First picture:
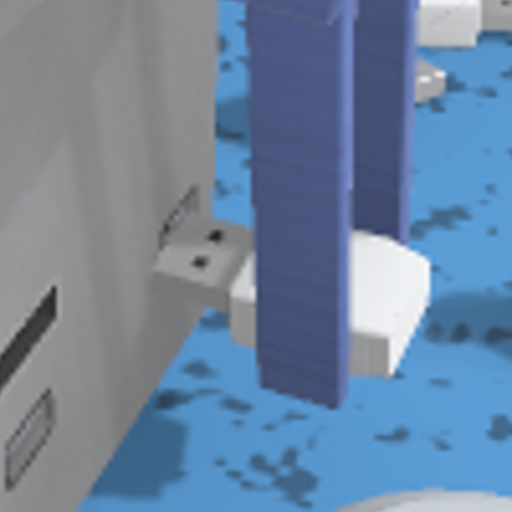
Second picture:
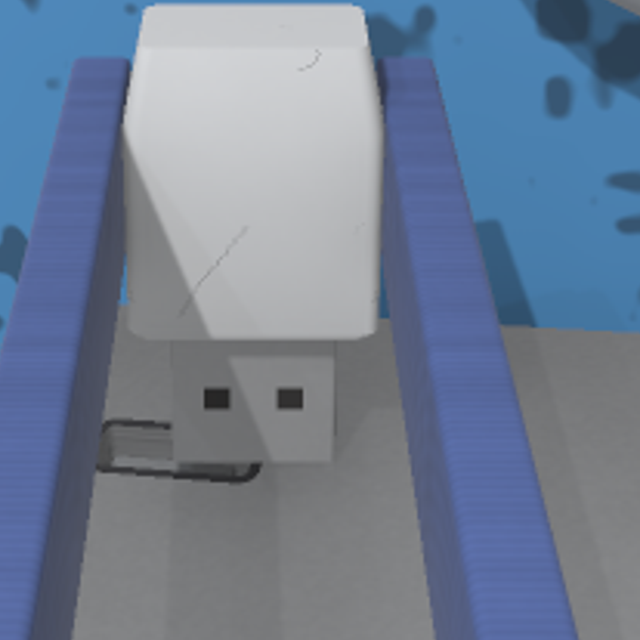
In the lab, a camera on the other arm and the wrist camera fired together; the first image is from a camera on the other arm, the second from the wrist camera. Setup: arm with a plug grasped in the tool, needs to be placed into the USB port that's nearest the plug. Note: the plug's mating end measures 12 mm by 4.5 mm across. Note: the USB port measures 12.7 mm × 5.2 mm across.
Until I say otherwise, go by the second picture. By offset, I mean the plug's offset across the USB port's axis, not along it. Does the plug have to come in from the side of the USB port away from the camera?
No
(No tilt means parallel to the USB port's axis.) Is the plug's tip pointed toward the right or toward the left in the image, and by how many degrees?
Toward the left, 6°
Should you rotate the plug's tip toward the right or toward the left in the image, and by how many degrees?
Toward the right, 6°
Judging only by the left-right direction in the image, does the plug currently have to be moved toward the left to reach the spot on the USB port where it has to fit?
Yes
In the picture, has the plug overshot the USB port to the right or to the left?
It has overshot to the right.
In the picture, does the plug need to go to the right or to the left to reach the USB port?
It needs to go to the left.
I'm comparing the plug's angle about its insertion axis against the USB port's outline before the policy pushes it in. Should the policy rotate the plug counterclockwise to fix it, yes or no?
No.
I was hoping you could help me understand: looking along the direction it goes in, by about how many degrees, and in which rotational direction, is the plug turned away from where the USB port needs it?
15° counterclockwise
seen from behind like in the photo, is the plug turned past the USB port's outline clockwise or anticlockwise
anticlockwise
